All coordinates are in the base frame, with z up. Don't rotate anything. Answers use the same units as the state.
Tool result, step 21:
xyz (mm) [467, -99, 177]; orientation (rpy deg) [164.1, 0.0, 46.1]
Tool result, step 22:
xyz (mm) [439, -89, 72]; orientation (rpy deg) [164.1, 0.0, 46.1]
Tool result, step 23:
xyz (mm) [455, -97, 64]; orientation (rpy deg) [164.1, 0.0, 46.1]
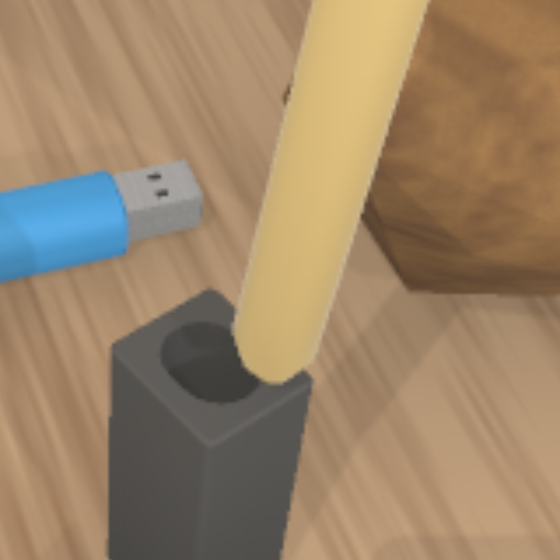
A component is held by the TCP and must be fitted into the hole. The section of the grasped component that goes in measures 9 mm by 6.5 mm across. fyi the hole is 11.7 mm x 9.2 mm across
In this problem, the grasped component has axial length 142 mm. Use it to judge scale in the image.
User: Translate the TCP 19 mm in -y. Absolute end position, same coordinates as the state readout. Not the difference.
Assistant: [455, -116, 64]
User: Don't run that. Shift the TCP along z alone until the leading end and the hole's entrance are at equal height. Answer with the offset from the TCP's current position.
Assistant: [0, 0, -3]
